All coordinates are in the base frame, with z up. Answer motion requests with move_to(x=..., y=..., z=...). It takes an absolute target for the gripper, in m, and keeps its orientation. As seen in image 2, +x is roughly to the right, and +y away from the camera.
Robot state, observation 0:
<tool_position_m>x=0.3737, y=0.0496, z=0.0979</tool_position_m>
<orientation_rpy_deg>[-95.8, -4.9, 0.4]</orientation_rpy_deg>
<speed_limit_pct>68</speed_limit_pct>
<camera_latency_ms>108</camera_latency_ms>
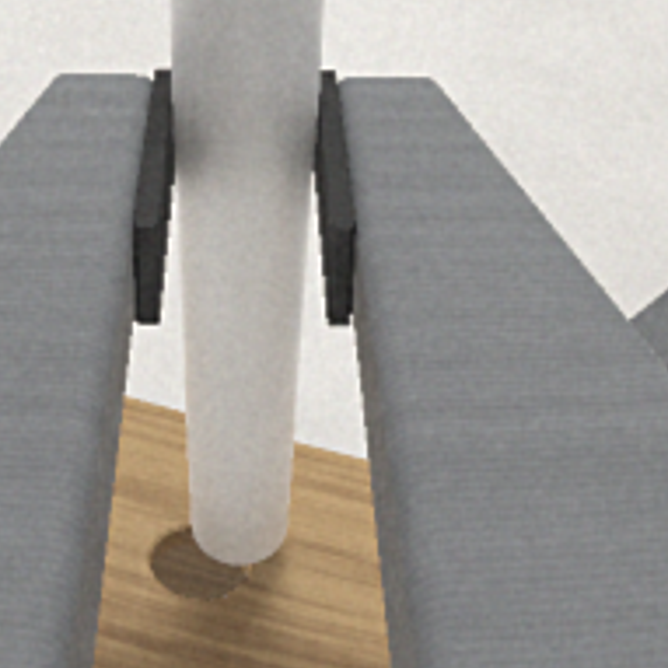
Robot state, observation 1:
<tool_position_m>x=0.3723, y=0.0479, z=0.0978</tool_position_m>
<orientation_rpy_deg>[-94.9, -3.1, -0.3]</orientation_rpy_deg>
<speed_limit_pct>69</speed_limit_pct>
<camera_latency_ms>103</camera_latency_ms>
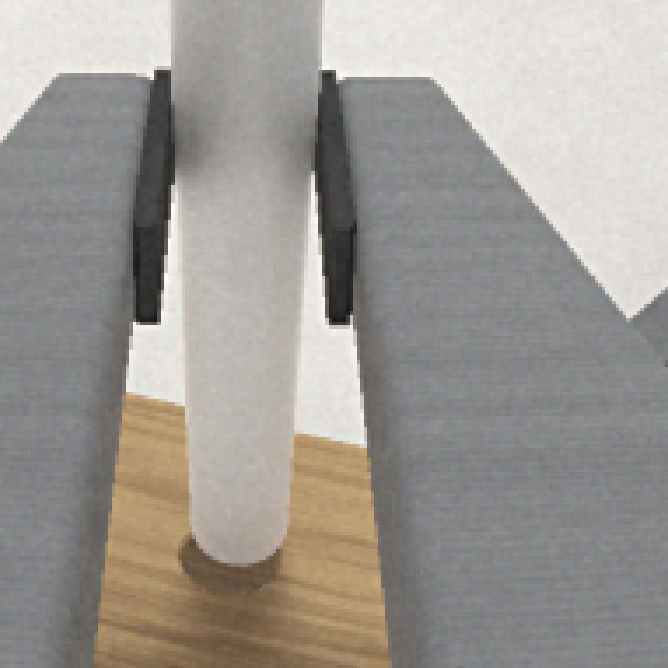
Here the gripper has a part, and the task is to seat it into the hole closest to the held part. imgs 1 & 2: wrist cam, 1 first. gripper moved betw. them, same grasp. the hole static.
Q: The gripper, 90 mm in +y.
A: move_to(x=0.3723, y=0.1379, z=0.0978)

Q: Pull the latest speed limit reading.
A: 69%

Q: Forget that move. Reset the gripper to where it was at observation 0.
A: move_to(x=0.3737, y=0.0496, z=0.0979)

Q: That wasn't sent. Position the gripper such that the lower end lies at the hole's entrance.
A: move_to(x=0.3716, y=0.0472, z=0.0942)
